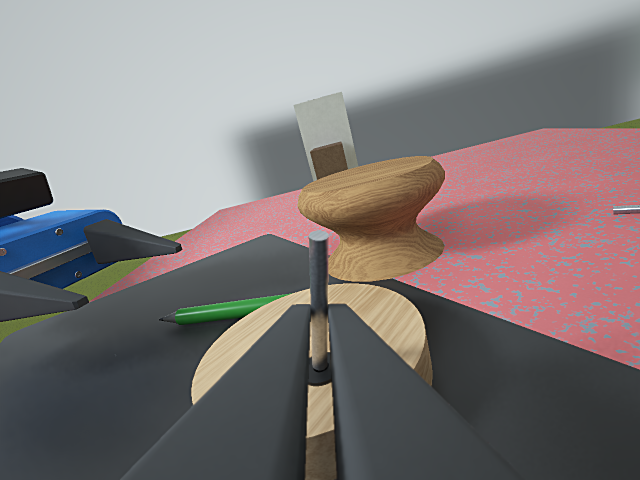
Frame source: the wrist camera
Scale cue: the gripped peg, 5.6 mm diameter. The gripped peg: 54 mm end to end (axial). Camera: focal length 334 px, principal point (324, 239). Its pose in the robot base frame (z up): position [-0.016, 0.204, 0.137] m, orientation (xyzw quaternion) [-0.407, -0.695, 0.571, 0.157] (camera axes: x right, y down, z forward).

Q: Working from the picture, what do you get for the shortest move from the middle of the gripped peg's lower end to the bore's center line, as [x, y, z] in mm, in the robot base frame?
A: [-0.7, -0.6, 0.0]
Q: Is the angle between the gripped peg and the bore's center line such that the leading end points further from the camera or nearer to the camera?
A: further
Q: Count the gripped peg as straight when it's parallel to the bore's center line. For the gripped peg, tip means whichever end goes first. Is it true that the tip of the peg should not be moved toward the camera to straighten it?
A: No
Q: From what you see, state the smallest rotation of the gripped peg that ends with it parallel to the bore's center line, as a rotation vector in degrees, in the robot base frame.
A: [19, -1, 0]
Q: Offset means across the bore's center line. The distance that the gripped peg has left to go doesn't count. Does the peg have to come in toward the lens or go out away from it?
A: out
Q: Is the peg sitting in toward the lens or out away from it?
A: in
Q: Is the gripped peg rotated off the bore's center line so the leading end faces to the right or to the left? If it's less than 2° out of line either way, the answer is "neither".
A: left
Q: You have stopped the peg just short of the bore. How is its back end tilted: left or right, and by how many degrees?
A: Right, 10.9°
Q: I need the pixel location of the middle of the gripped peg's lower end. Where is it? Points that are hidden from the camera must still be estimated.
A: (319, 363)
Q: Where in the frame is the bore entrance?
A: (321, 366)
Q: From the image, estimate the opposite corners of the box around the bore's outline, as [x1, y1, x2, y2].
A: [313, 361, 329, 372]
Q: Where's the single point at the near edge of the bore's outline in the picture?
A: (322, 371)
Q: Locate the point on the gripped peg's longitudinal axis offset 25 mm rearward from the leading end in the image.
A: (319, 312)
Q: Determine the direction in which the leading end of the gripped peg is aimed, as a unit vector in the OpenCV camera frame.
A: [0.00, 0.86, 0.52]
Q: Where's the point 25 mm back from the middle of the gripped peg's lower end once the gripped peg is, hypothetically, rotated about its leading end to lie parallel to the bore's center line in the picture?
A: (301, 304)
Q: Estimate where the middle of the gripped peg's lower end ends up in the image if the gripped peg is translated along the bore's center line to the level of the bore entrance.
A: (321, 368)
